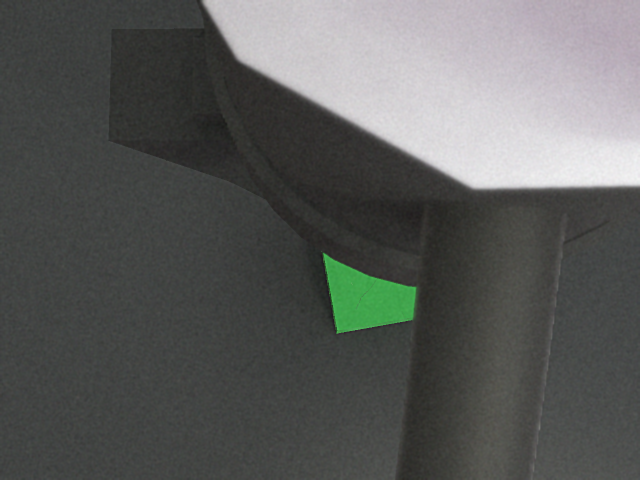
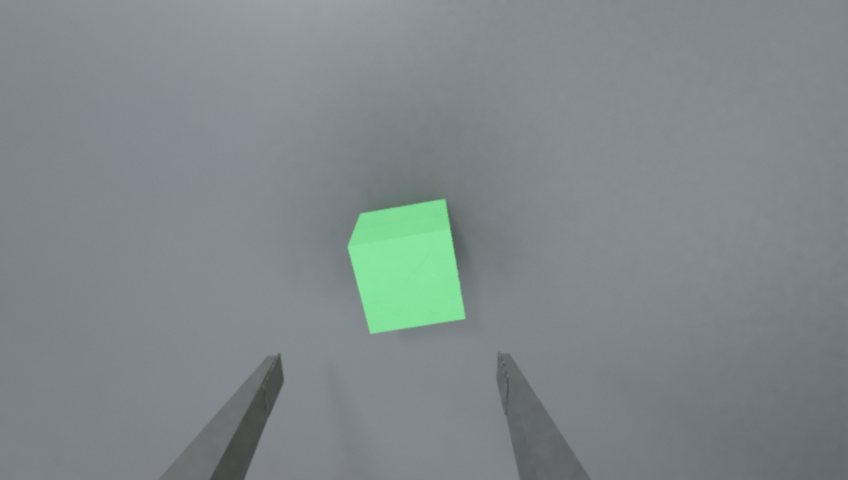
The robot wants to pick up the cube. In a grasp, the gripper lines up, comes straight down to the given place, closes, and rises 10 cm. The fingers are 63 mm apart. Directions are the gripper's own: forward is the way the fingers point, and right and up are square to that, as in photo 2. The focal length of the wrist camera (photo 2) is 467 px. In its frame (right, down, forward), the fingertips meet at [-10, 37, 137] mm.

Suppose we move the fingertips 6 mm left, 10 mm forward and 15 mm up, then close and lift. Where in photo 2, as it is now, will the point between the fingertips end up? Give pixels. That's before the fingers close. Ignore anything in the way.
[370, 304]

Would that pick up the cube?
Yes
